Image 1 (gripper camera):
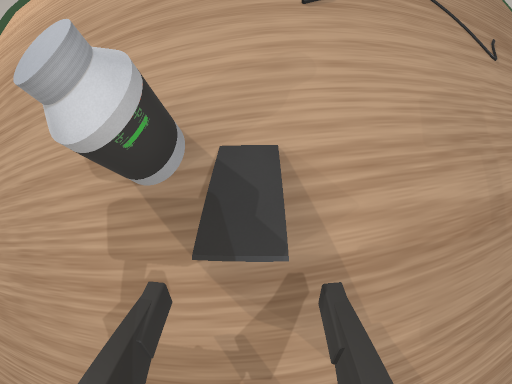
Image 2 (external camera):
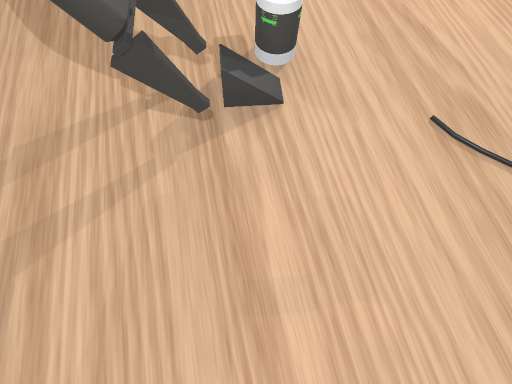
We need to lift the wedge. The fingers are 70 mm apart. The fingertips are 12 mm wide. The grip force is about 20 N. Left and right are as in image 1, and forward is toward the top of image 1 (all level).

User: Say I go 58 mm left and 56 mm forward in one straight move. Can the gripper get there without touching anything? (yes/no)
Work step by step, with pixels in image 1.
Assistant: Path of the gripper's tip: [242, 296] to [133, 178]
Height above the table: 26 mm to 26 mm
After 24 mm, a finger hits the wedge at [283, 250].
Answer: no
